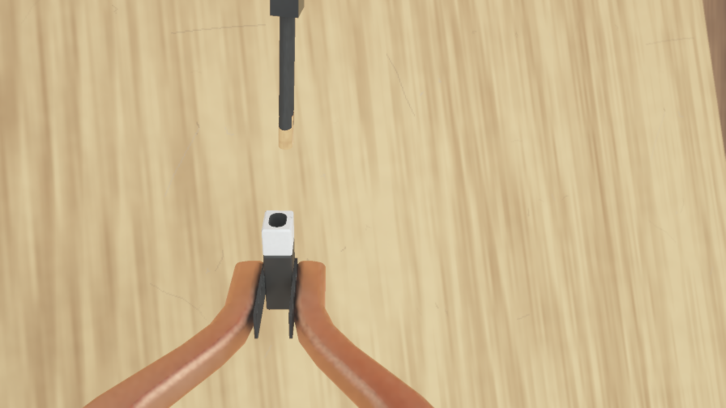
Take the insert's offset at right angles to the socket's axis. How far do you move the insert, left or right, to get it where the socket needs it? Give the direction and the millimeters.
2.7 mm left
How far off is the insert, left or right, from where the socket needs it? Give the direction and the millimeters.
2.7 mm right
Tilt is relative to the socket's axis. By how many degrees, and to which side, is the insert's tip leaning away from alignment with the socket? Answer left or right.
2 degrees, left
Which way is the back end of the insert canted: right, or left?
It's canted right.
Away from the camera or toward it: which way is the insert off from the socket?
away
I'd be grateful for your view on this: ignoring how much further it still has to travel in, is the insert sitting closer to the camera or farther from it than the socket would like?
farther
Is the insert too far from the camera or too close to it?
Too far from the camera, by 25.5 mm.
